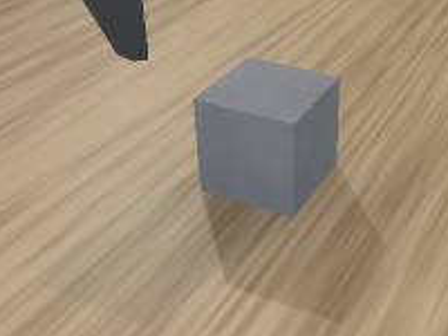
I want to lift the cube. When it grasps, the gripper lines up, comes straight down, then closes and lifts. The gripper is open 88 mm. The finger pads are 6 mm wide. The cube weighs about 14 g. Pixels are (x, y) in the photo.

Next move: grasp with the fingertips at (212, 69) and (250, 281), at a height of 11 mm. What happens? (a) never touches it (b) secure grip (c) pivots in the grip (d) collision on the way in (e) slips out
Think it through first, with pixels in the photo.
Way in: clear.
The fingers overlap it by 14 mm from their tips.
They meet a corner or a slope.
That's too steep for friction to hold.
Answer: e
